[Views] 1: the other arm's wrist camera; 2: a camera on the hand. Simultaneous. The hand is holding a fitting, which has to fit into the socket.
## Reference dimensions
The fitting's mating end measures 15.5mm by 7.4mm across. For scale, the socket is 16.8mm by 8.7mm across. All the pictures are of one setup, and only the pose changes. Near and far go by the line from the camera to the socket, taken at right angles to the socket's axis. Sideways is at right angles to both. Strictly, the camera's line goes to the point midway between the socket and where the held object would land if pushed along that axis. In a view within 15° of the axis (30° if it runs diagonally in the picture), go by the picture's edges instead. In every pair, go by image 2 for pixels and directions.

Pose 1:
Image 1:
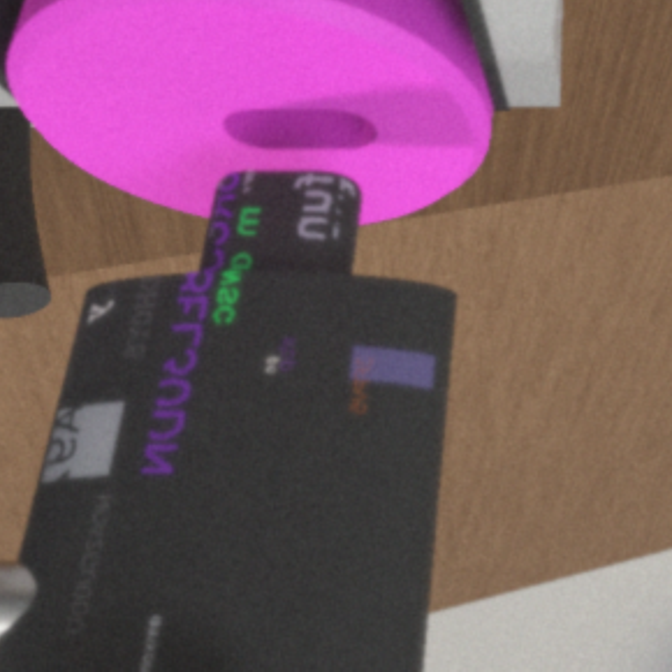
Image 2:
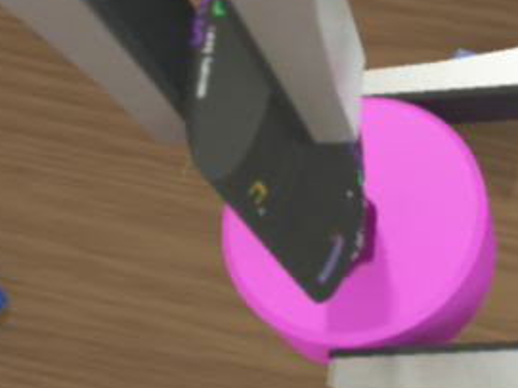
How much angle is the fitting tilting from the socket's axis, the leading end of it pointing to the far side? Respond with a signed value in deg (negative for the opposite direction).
0
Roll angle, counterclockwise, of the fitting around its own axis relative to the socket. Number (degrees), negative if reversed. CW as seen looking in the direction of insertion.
0
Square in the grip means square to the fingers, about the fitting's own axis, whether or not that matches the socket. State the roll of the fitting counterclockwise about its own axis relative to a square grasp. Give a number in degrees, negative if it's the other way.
0
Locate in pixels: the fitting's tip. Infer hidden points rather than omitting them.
(345, 223)
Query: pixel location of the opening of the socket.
(353, 236)

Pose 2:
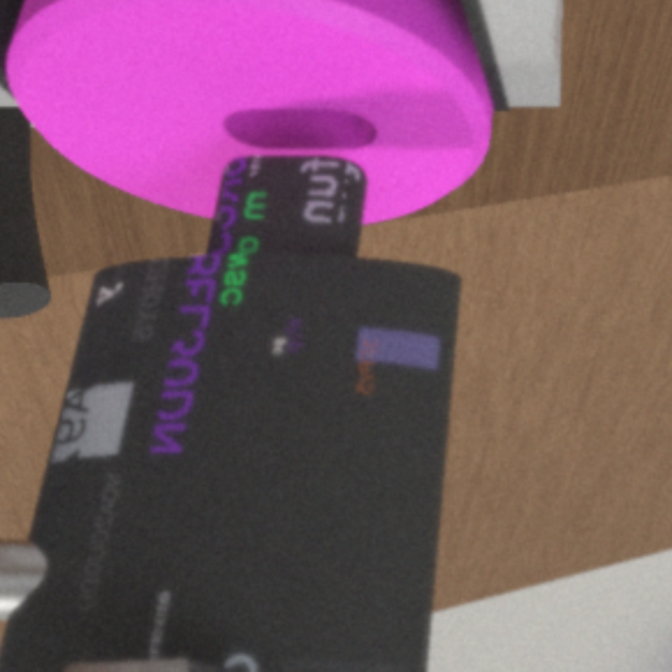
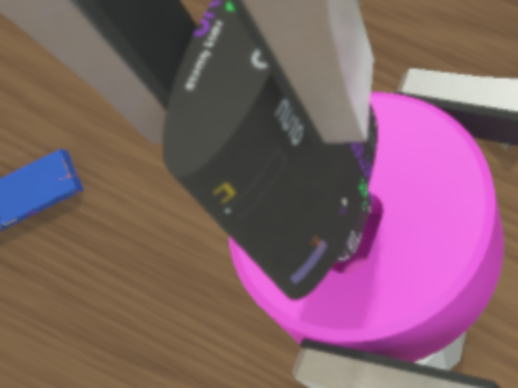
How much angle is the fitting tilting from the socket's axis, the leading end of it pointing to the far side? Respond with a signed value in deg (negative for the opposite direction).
0
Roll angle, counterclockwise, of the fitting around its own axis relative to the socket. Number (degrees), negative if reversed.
0
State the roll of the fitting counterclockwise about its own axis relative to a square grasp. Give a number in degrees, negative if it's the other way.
-15
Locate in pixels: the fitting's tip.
(346, 223)
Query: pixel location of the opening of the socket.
(353, 231)

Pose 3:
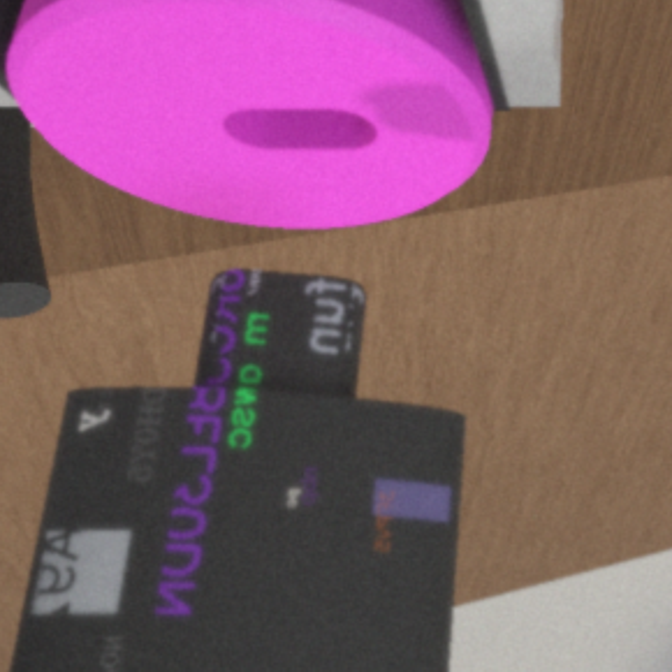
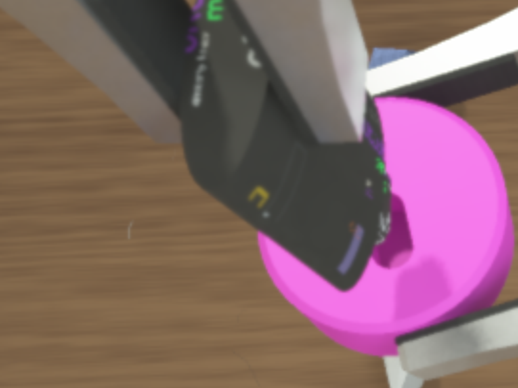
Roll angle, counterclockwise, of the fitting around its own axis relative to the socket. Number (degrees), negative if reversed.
-15
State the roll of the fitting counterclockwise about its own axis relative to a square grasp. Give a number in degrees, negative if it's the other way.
0
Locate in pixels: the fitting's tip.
(372, 207)
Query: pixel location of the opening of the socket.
(388, 229)

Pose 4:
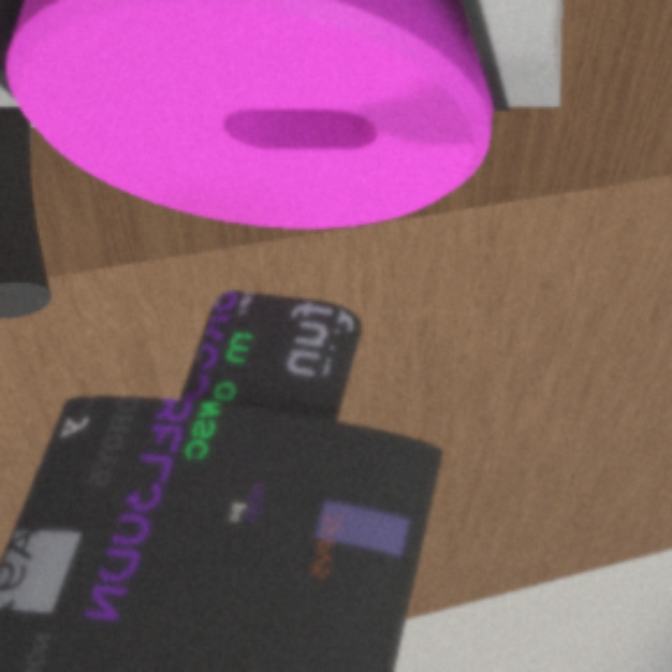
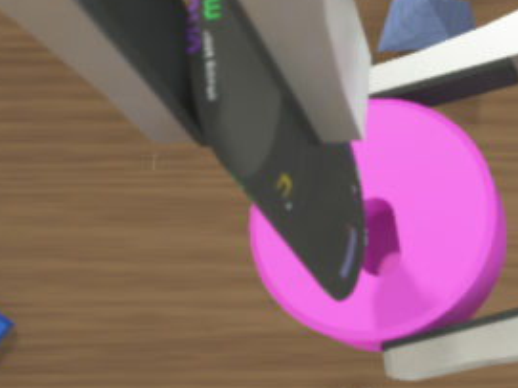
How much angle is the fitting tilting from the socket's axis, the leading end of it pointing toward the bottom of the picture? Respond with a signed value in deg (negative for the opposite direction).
7
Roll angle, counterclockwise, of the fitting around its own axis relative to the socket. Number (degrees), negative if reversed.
0
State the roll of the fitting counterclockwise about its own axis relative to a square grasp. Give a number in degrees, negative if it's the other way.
12
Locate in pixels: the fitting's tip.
(345, 223)
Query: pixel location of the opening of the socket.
(377, 236)

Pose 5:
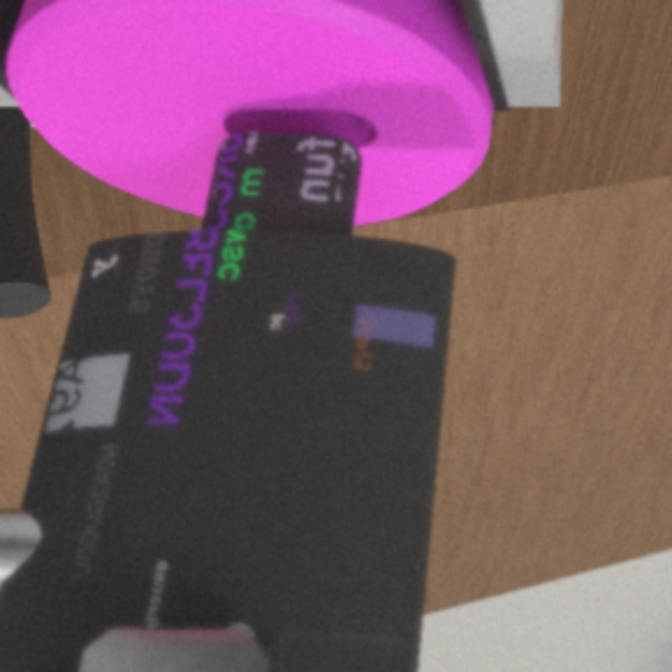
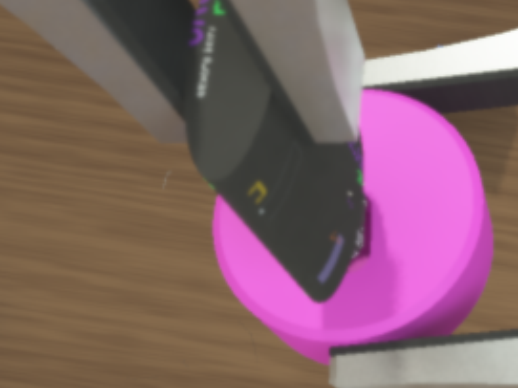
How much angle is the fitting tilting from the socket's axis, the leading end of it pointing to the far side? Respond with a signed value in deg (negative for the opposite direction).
0
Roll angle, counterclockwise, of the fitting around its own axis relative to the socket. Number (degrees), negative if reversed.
-3
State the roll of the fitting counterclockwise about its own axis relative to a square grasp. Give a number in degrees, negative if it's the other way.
0
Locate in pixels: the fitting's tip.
(345, 222)
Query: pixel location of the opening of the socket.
(348, 230)
